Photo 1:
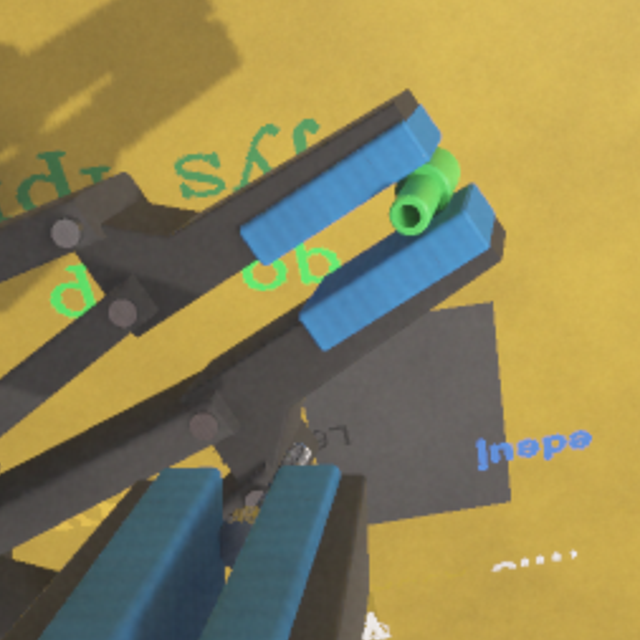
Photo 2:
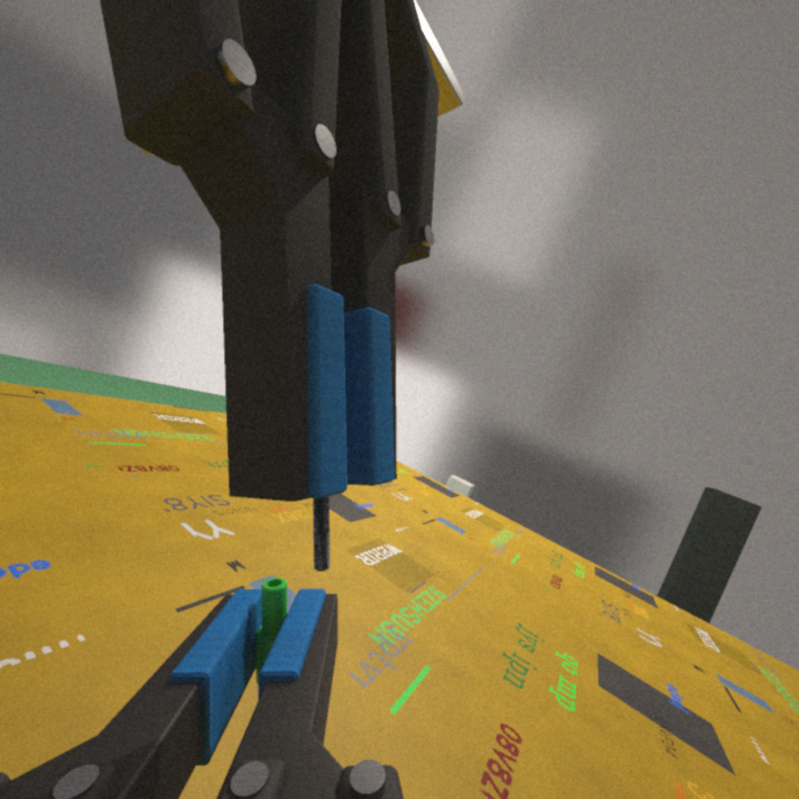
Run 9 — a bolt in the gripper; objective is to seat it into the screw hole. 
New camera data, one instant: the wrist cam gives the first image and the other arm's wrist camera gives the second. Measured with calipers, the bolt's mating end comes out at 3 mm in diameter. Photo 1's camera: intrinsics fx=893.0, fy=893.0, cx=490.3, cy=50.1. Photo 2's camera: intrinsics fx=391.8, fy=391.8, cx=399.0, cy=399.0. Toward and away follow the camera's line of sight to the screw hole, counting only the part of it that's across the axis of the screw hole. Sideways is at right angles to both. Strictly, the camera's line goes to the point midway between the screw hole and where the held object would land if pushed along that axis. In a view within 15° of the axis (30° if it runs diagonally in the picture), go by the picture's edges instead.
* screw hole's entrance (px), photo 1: (408, 216)
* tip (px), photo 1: (300, 452)
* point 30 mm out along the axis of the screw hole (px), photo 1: (359, 302)
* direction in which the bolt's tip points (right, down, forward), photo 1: [0.15, -0.18, 0.97]
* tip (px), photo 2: (321, 567)
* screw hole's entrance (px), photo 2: (274, 583)
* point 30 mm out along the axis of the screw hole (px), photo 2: (273, 462)
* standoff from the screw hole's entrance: 16.4 mm
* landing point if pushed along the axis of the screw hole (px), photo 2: (322, 655)
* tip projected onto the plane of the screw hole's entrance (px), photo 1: (333, 389)

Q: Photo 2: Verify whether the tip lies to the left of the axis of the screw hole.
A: no

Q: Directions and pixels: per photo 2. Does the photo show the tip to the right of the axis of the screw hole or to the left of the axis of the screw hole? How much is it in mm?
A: 9.6 mm right

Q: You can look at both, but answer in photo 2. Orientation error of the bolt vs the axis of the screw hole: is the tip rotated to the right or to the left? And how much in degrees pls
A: 1° right

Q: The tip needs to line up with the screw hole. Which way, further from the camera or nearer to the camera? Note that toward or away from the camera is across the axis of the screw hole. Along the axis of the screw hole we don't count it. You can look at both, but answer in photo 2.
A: further

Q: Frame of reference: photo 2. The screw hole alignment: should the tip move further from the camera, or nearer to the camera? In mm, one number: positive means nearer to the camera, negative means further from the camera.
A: -28.5
